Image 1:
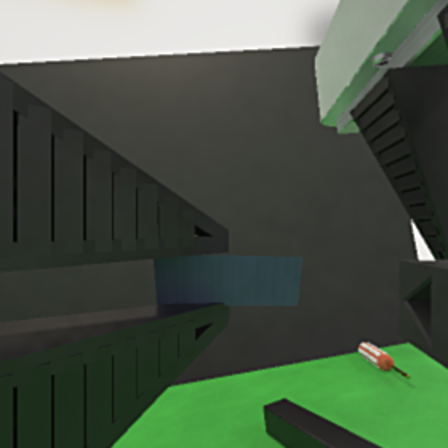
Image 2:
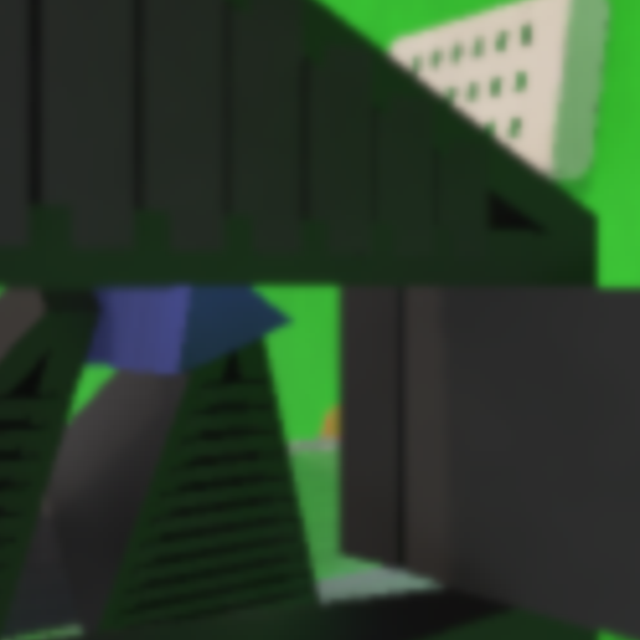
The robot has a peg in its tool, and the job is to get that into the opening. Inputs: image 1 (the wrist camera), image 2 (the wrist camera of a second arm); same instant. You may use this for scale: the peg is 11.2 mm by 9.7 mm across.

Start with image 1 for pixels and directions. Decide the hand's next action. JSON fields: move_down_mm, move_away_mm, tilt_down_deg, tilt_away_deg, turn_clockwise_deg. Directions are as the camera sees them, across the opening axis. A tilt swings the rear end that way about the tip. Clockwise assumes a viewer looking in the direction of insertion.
{"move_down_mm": 6.8, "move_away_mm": -6.1, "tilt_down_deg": 1, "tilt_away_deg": 0, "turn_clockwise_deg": -22}
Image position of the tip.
(297, 274)
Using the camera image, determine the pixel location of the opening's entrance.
(420, 307)
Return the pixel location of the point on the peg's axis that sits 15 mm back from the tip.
(225, 273)
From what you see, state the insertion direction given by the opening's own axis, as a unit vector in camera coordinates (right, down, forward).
[1.00, 0.01, 0.09]
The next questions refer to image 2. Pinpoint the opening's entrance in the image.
(439, 410)
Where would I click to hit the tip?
(224, 313)
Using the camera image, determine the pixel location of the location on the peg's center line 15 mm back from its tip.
(147, 310)
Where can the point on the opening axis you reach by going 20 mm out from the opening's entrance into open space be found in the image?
(305, 393)
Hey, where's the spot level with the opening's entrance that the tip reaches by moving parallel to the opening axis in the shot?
(372, 318)
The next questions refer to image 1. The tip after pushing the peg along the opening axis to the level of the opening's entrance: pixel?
(403, 273)
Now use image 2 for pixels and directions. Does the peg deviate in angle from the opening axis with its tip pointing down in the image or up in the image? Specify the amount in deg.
0.2 degrees up
